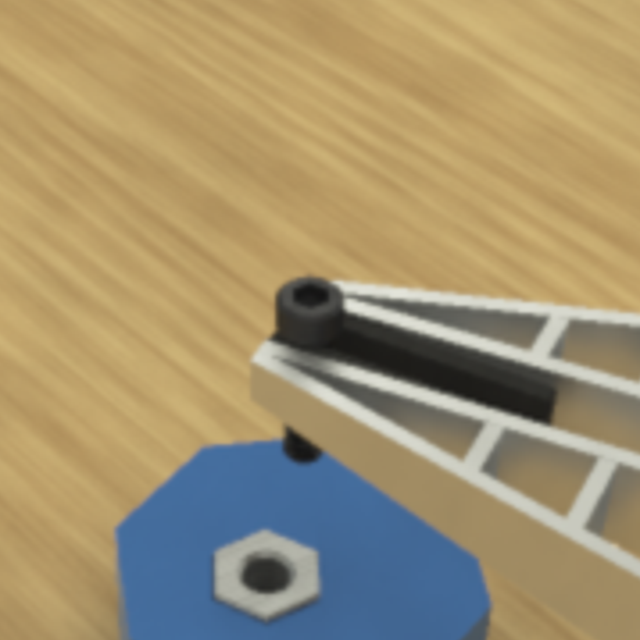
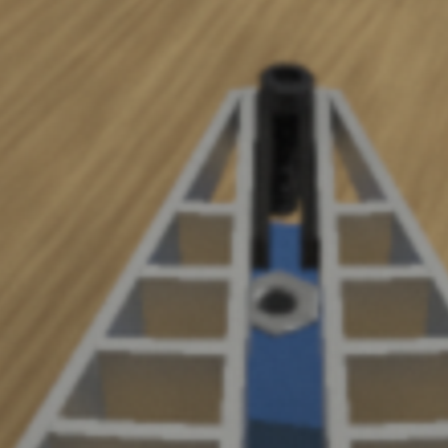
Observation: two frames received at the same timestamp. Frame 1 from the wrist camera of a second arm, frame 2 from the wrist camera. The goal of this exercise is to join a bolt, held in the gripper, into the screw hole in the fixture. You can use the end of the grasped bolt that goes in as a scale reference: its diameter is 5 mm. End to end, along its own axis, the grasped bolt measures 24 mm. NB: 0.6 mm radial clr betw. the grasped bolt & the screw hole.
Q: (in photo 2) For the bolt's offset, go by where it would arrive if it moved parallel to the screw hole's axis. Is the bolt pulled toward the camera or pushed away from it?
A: pulled

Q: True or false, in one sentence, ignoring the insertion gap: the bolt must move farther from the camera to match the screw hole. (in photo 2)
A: True, it must move farther from the camera.

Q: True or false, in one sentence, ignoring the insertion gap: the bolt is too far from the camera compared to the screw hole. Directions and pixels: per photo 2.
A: False, it is not too far from the camera.
